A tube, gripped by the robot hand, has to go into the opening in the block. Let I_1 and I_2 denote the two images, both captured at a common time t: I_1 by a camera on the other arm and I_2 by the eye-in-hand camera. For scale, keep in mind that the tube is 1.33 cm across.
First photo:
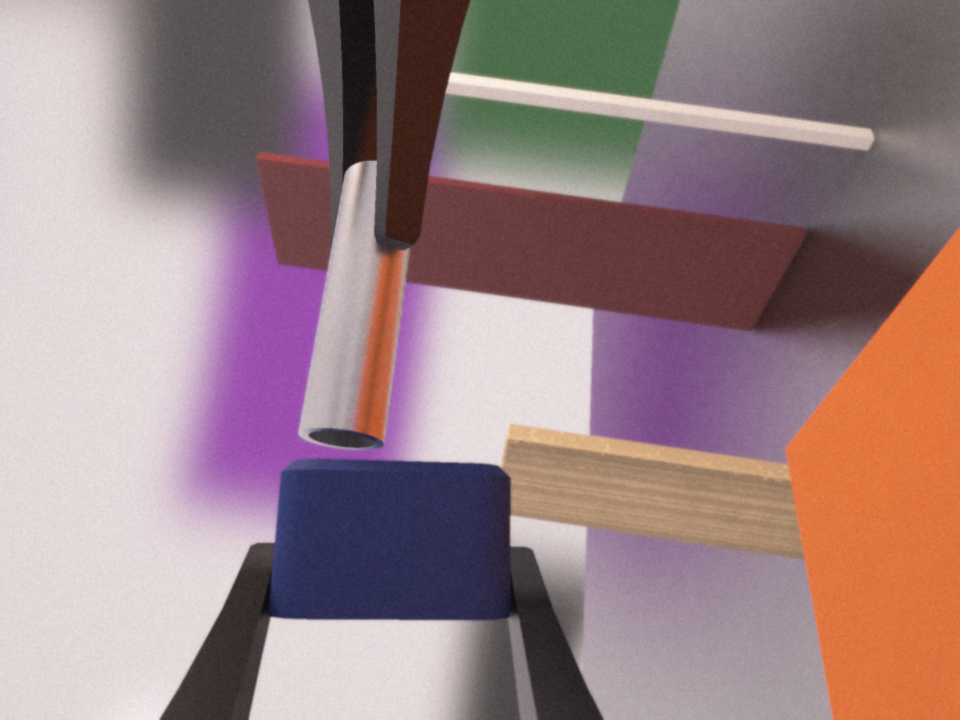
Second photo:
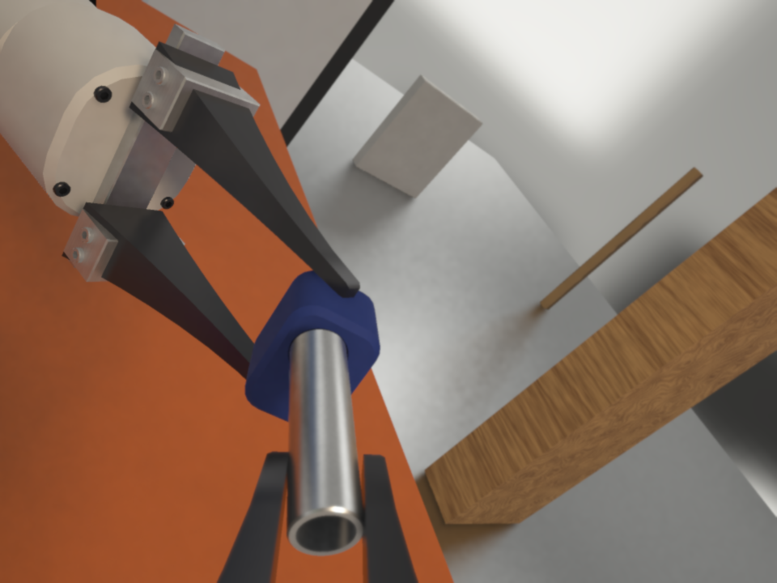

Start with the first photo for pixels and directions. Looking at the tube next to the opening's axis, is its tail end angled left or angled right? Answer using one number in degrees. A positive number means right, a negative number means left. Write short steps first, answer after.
Tip at (341, 439)
30 mm back along its center line: (368, 269)
If it were straight, that would be at (353, 260)
The difference has a component of 15.5 px right
At about 5.99 px/mm, that's 15.5 / 5.99 = 2.6 mm
Its tail end leans asin(2.6 / 30) = 5° that way, so its tip points left
So: +5
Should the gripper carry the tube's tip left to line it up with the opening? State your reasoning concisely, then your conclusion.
Tip at (341, 439), opening at (359, 466)
Gap along the axis ≈ 3.9 mm
Pushed straight in, it lands at (340, 464)
Its miss has a component of 19.7 px left
Scale that way ≈ 6.51 px/mm
Offset = 19.7 / 6.51 = 3.0 mm
So: no
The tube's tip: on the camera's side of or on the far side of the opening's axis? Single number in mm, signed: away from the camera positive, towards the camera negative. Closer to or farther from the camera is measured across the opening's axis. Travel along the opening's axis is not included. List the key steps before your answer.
The first photo: tip at (341, 439), opening at (359, 466)
The second photo: tip at (318, 351), opening at (318, 354)
Let g be the gap along the axis, d the offset away from the first photo's camera, and s the offset to the right in the first photo
s ≈ -3.0 mm
In the first photo it looks 4.0 mm out along the axis: 0.99 g - 0.1 d = 4.0
In the second photo it looks 0.0 mm across the axis (right is positive): 0.91 d - 0.42 s = 0.0
Solving: g = 3.9 mm, d = -1.4 mm
So: -1.4
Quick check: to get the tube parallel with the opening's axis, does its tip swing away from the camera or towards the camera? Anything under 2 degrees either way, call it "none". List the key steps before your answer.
Tip at (341, 439)
30 mm back along its center line: (368, 269)
If it were straight, that would be at (353, 260)
The difference has a component of 6.2 px away from the camera
At about 2.2 px/mm, that's 6.2 / 2.2 = 2.8 mm
Its tail end leans asin(2.8 / 30) = 5° that way, so its tip points towards the camera
So: away
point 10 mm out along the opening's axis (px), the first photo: (363, 403)
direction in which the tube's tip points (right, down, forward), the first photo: [-0.08, 0.93, -0.36]
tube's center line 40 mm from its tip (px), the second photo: (324, 494)
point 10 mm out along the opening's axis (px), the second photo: (317, 378)
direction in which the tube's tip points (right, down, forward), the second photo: [-0.12, -0.55, 0.83]
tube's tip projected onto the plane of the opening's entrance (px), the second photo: (318, 343)
